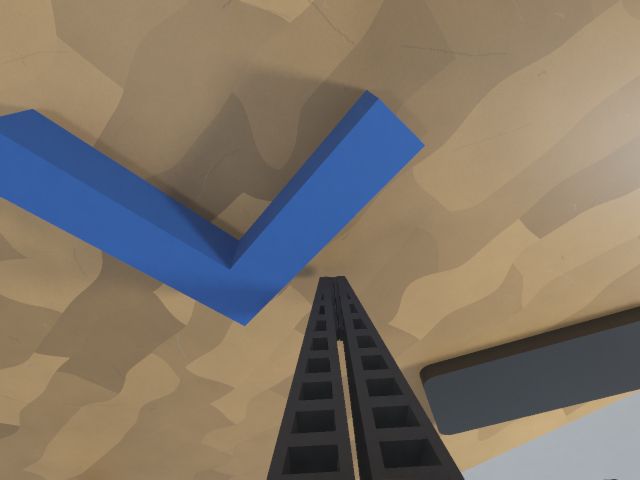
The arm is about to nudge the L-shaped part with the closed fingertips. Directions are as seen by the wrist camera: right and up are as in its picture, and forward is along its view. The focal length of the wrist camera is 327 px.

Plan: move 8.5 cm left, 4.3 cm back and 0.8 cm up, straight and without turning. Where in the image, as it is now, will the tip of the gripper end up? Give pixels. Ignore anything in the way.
[97, 274]

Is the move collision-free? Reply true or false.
false
